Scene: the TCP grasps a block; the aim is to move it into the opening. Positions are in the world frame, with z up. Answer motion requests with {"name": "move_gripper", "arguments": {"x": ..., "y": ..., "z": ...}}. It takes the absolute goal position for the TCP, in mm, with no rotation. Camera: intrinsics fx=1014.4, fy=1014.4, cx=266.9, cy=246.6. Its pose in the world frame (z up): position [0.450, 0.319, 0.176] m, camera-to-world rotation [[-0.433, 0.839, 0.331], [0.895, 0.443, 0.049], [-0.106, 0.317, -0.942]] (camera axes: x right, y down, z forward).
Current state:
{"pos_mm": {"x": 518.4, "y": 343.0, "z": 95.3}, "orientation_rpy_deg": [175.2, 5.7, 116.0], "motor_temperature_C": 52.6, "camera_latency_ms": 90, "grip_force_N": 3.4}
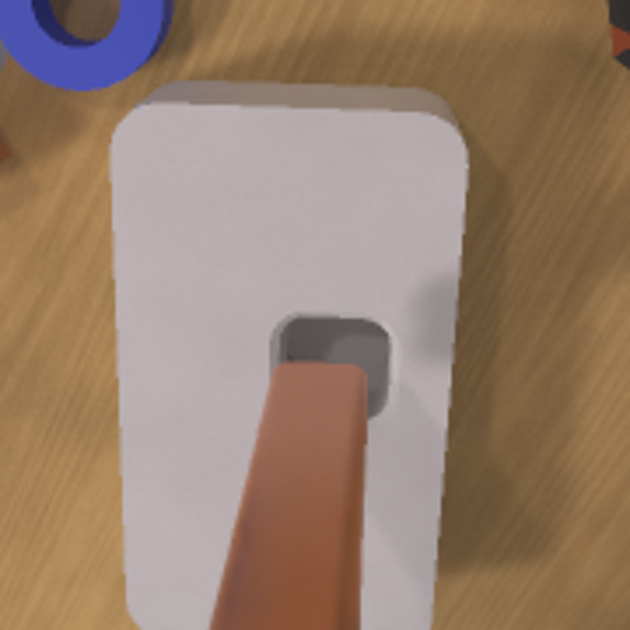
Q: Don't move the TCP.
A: {"name": "move_gripper", "arguments": {"x": 518.4, "y": 343.0, "z": 95.3}}
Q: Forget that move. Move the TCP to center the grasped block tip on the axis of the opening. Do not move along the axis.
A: {"name": "move_gripper", "arguments": {"x": 520.4, "y": 345.6, "z": 95.3}}
